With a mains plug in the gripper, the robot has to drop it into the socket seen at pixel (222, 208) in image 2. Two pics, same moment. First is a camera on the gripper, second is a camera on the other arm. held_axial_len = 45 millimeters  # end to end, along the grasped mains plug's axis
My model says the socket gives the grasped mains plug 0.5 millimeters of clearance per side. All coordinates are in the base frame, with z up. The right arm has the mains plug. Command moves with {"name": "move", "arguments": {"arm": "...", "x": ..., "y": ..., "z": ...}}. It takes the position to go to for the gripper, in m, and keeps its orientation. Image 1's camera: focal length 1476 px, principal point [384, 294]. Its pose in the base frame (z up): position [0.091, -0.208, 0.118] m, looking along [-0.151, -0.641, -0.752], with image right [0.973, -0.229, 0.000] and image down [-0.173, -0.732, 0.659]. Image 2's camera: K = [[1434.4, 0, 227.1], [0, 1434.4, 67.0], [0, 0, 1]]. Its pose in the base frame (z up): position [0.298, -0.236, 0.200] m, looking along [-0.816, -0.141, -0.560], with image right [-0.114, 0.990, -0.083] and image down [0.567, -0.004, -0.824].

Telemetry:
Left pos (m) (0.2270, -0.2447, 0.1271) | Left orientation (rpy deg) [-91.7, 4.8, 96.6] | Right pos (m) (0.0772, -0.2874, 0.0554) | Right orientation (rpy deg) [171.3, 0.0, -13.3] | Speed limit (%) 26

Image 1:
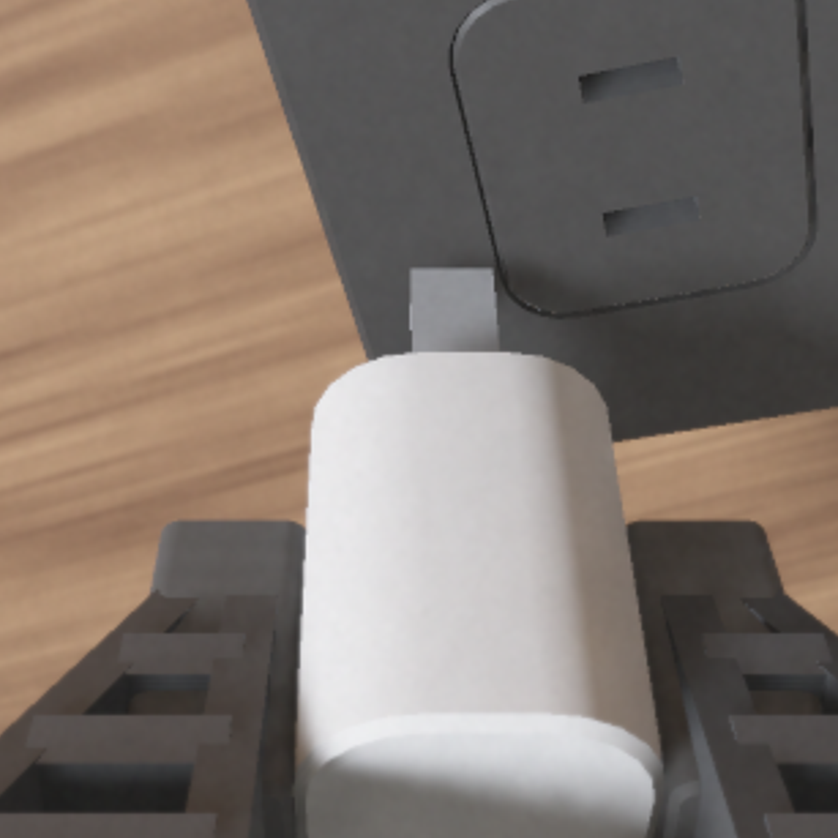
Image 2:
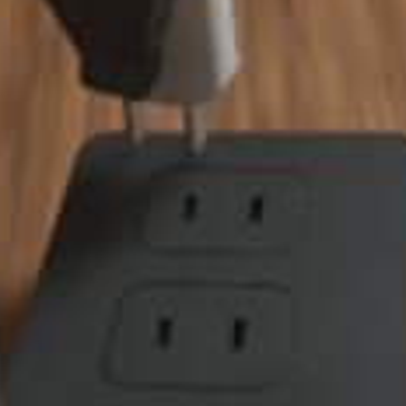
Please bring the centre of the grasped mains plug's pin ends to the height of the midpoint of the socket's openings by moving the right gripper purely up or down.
{"name": "move", "arguments": {"arm": "right", "x": 0.0772, "y": -0.2874, "z": 0.0531}}
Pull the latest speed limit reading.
26%
